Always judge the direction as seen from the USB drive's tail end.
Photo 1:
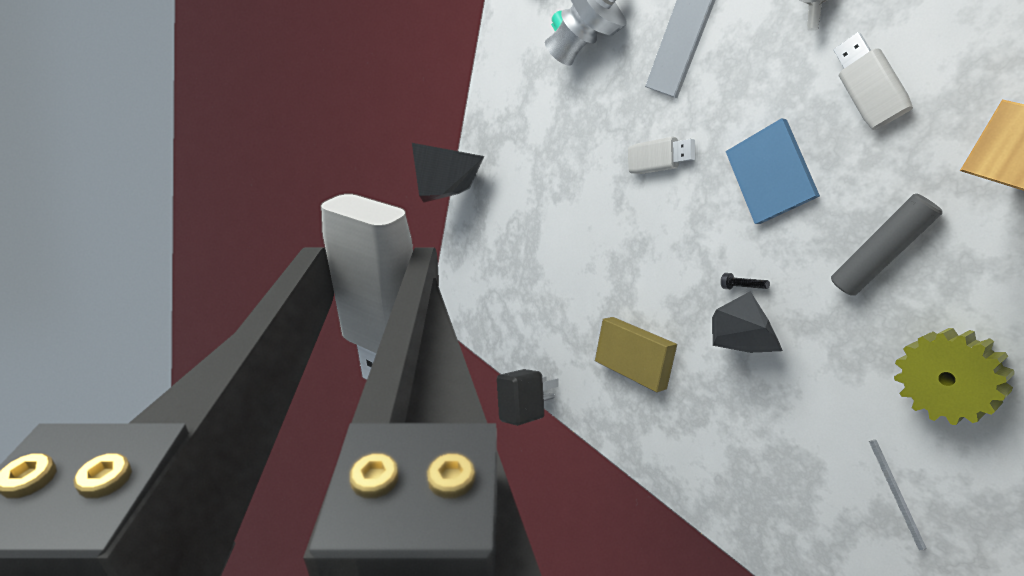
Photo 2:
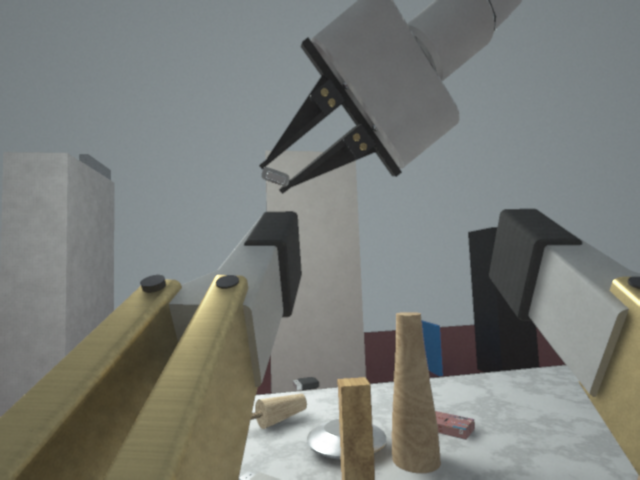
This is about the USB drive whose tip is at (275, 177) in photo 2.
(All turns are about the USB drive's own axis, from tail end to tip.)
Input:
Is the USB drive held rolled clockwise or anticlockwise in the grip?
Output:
clockwise

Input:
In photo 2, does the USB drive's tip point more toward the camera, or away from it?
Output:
toward
